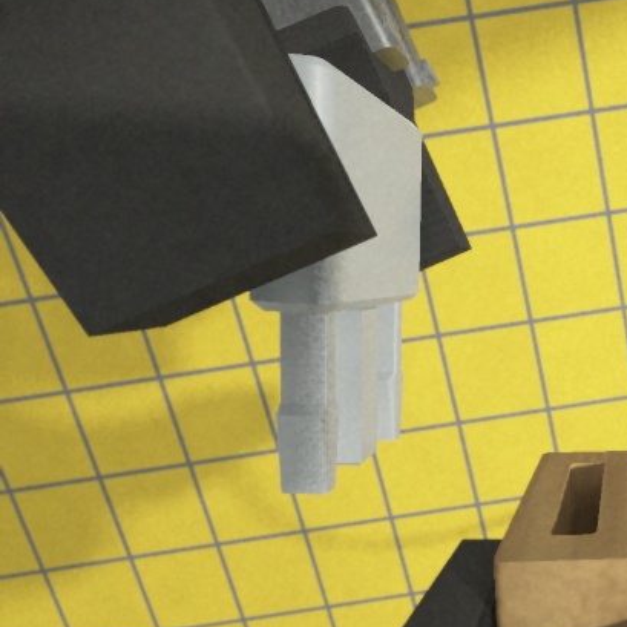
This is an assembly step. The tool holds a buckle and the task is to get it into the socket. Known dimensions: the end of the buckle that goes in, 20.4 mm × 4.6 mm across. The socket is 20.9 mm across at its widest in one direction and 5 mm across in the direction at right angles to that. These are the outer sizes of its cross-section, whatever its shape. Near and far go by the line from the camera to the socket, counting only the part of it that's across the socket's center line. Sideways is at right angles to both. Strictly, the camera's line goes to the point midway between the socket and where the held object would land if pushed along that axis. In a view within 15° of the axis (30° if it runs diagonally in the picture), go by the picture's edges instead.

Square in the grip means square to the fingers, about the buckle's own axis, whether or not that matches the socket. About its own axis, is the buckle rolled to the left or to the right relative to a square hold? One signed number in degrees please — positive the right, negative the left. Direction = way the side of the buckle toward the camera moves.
0.0
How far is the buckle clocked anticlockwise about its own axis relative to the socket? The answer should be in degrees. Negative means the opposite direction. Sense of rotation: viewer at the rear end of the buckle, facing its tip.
1.3
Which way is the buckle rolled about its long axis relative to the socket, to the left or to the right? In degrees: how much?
1.3° right
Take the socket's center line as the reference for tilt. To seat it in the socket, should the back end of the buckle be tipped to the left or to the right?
left
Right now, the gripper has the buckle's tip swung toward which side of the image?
Left
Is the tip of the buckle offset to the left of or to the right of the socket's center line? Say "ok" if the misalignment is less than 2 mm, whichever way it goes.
left
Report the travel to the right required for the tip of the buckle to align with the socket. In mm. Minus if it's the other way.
27
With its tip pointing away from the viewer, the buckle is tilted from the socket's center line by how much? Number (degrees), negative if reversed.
1.9
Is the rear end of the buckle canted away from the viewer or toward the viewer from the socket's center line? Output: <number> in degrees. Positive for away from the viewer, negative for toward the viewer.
-1.9
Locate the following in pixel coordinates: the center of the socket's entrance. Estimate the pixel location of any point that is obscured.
(581, 493)
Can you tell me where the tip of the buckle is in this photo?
(349, 460)
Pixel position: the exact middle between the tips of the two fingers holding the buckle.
(342, 278)
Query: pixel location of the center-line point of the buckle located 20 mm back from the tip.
(350, 294)
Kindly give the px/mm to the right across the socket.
7.8
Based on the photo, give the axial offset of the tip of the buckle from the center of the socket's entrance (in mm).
6
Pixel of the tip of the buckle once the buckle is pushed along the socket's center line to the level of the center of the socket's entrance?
(352, 504)
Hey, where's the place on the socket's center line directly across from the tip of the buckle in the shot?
(580, 450)
